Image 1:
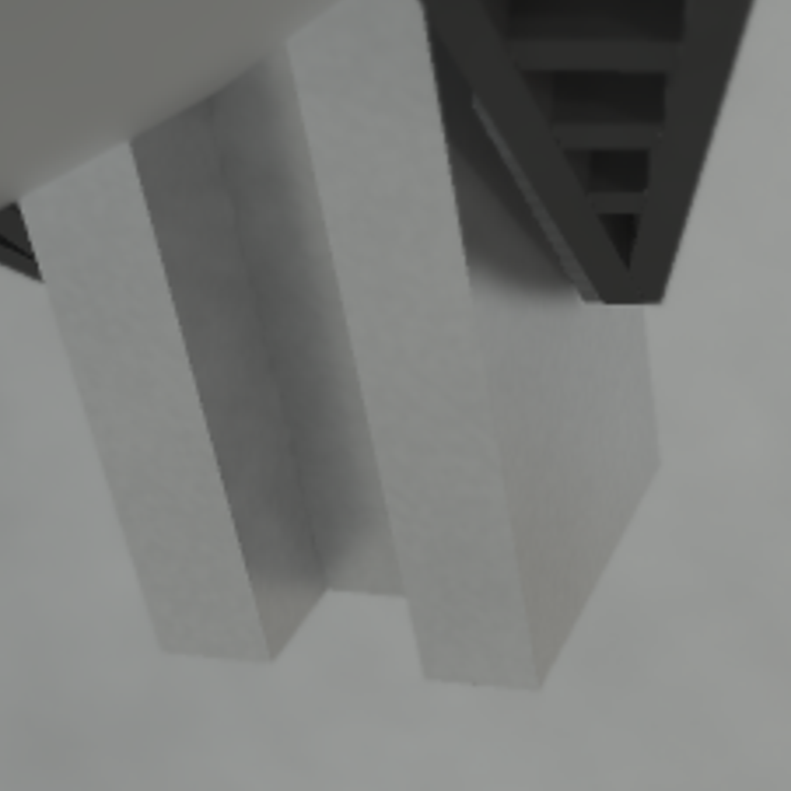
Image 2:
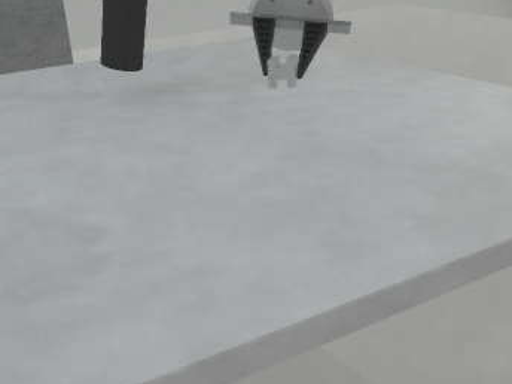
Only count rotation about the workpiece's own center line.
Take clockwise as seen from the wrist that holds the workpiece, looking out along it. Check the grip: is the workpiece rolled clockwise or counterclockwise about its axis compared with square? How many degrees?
Clockwise, 8°

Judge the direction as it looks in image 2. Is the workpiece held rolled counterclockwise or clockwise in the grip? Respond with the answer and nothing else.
Counterclockwise

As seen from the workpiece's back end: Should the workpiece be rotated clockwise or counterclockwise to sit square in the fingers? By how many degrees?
Counterclockwise, 8°

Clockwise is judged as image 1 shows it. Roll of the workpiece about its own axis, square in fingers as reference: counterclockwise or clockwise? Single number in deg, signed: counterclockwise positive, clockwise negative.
-8

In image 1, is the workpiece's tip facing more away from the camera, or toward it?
Away
